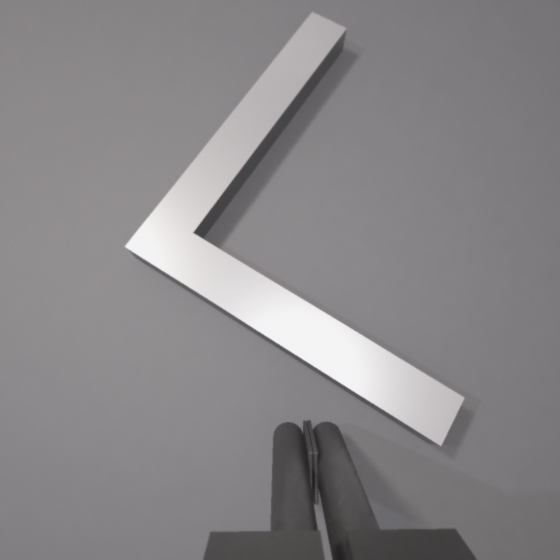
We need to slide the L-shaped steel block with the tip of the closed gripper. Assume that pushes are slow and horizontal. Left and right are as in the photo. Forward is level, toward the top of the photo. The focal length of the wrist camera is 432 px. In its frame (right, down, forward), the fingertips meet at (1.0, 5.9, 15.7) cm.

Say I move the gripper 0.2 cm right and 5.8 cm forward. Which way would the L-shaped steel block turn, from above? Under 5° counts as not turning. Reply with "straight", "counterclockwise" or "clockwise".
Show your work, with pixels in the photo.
The push goes from (306, 441) to (309, 288).
In the photo, it goes mostly up.
The center of mass is at (271, 219).
The push's line passes right of the center of mass.
Pushing up, right of the center of mass, turns it counterclockwise.
Answer: counterclockwise
